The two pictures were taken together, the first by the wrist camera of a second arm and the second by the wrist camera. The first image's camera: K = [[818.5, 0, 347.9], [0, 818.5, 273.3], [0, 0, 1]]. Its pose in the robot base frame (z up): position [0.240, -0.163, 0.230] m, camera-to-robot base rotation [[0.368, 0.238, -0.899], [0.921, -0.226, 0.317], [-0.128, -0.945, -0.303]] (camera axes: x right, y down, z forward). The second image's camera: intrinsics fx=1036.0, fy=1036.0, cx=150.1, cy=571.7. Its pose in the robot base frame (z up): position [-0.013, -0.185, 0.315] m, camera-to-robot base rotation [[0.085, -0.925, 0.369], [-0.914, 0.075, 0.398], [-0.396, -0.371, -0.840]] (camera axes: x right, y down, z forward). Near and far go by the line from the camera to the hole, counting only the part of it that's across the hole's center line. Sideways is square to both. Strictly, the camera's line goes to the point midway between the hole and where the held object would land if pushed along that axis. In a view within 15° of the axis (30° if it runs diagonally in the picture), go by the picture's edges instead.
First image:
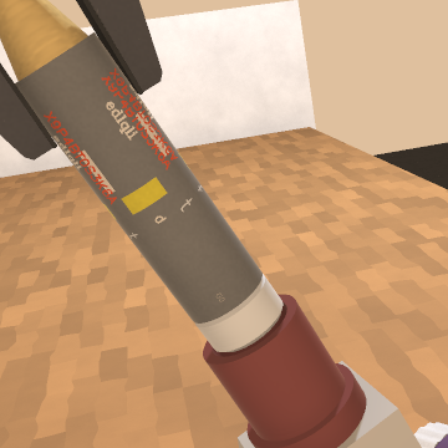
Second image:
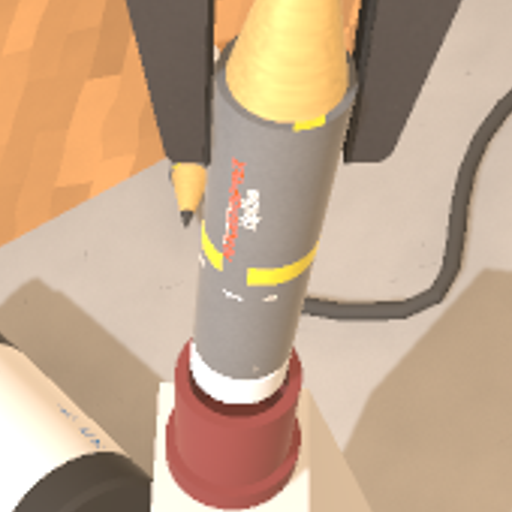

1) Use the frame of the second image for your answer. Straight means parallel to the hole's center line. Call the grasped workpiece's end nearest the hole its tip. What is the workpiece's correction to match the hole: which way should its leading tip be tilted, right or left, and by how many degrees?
Right, 2.4 degrees
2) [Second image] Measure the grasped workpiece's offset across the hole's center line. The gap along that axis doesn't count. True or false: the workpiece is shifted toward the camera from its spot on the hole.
False
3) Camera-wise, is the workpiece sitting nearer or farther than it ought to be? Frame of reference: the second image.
farther
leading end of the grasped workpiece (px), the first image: [250, 327]
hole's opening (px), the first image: [249, 327]
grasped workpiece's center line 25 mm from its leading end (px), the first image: [178, 229]
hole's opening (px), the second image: [238, 373]
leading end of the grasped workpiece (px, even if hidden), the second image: [238, 365]
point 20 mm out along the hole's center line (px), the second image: [245, 300]
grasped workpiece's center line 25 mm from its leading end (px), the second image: [253, 274]
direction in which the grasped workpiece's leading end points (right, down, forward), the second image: [-0.01, 0.36, 0.93]
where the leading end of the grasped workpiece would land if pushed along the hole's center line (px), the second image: [238, 366]
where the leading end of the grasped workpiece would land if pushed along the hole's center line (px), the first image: [251, 329]
